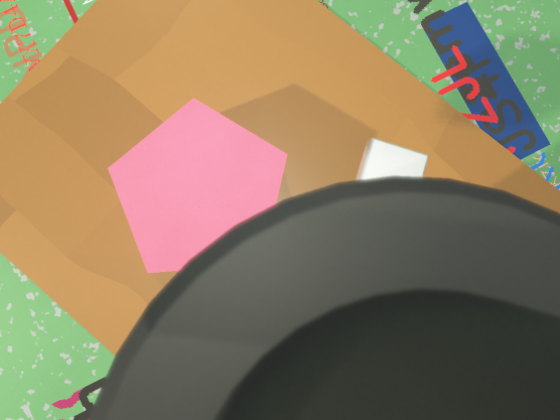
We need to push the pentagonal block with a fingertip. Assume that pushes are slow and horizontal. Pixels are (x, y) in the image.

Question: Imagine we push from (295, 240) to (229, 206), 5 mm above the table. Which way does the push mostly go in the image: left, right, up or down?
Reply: left

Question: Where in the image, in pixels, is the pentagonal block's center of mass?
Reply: (204, 193)

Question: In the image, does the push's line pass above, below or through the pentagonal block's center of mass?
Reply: Through it

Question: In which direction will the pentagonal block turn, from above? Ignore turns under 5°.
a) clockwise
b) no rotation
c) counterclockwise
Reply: b
